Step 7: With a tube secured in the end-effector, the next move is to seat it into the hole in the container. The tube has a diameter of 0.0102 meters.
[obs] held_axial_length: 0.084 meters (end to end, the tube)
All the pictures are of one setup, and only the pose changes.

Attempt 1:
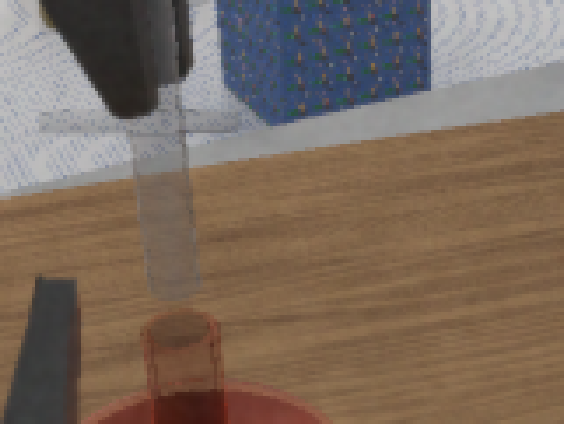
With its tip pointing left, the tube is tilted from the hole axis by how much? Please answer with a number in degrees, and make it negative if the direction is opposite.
0
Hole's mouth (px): x=179, y=330

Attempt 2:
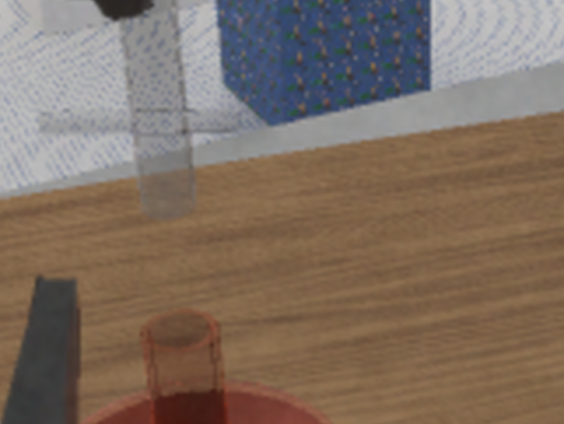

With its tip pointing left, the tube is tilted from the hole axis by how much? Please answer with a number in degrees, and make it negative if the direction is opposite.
0
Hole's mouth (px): x=179, y=330

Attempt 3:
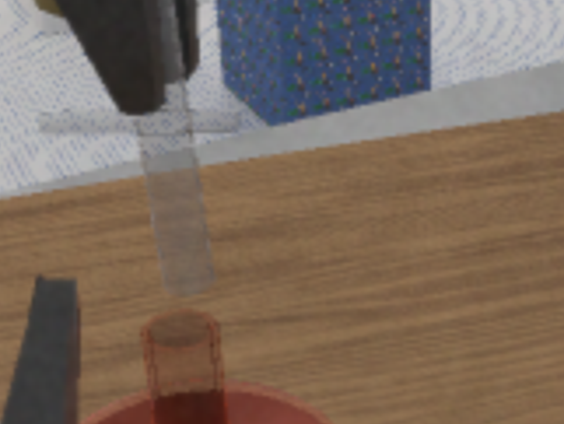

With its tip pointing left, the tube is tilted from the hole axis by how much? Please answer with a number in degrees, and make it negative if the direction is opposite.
-3
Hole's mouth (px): x=179, y=330

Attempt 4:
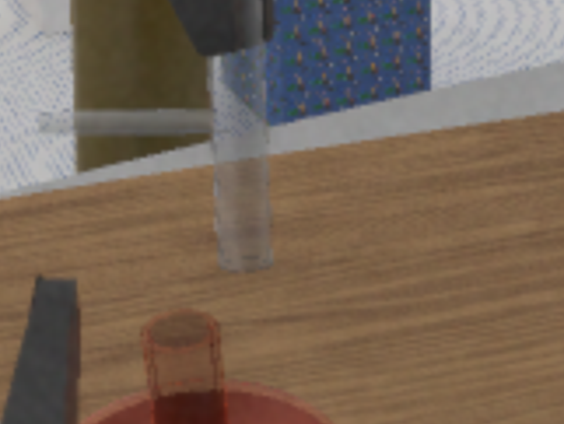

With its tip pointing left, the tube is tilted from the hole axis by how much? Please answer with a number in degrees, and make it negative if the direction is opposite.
3
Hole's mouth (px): x=179, y=330

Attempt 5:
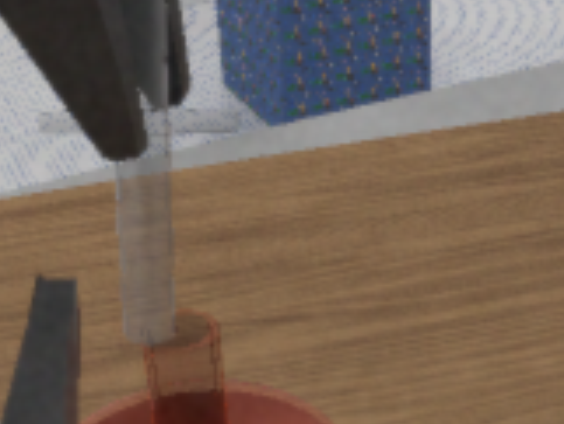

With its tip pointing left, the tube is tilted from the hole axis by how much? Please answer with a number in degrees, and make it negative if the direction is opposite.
4
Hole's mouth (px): x=179, y=330

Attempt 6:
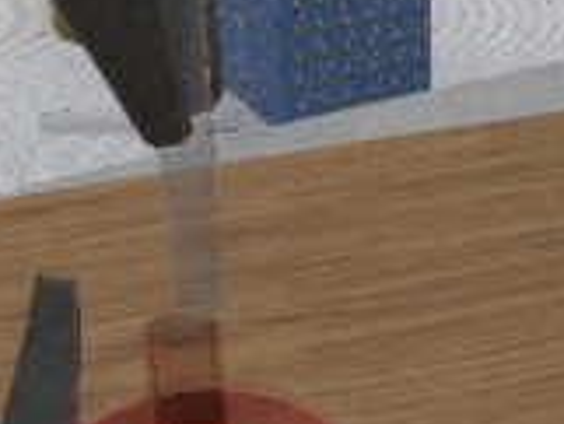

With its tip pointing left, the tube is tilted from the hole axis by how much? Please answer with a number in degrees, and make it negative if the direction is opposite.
1
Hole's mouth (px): x=179, y=330

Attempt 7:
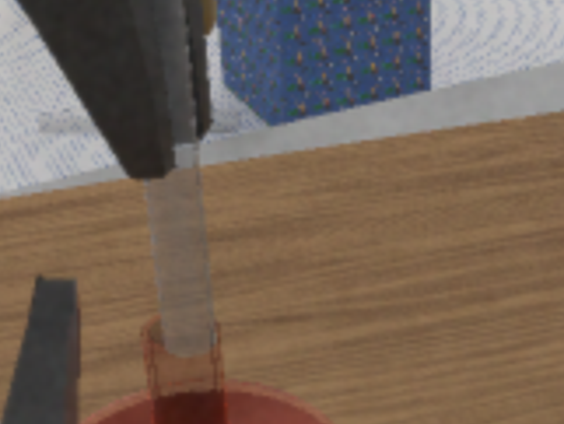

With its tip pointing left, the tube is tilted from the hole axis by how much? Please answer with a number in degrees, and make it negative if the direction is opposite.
0
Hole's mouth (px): x=179, y=330

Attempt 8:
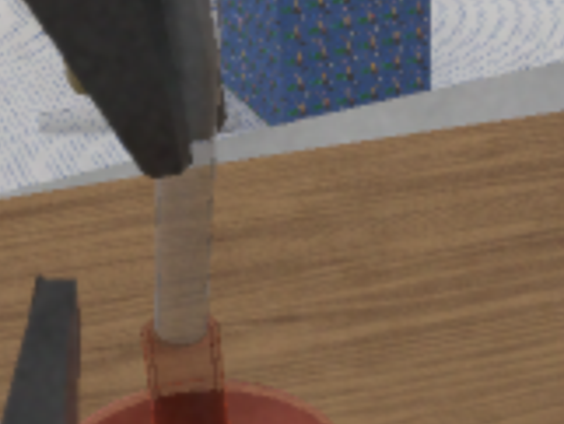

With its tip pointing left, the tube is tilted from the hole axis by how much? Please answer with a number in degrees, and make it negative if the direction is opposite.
6
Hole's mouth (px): x=179, y=330
